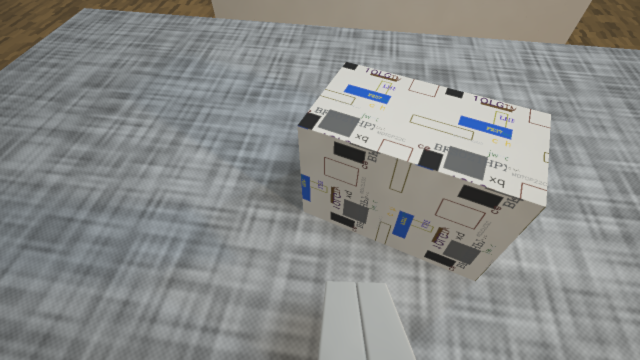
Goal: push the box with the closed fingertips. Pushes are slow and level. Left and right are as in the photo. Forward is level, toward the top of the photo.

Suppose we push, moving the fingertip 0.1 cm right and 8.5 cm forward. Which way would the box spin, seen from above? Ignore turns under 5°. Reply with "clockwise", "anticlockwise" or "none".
clockwise
